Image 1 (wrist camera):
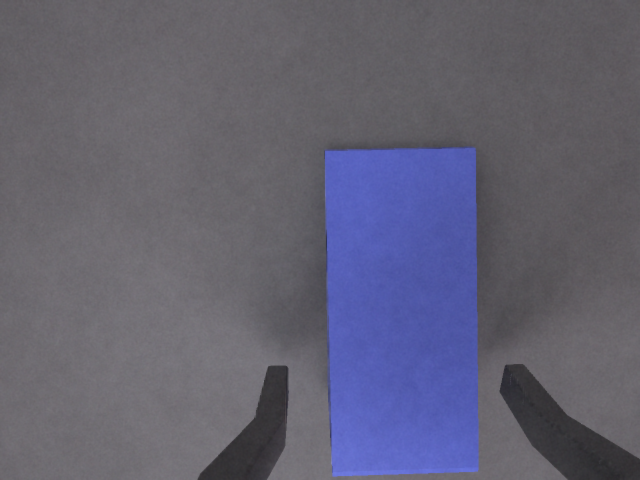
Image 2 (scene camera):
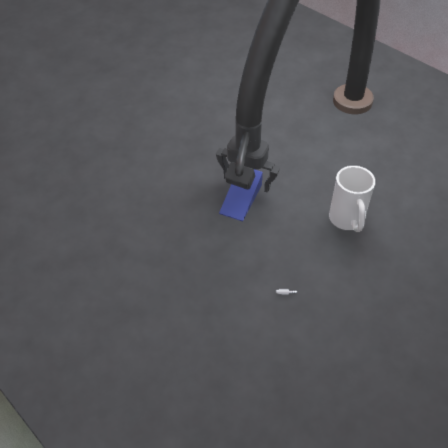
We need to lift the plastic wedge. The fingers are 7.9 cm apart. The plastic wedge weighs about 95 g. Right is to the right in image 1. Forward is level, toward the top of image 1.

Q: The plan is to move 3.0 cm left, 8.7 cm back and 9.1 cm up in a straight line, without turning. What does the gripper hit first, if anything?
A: Nothing
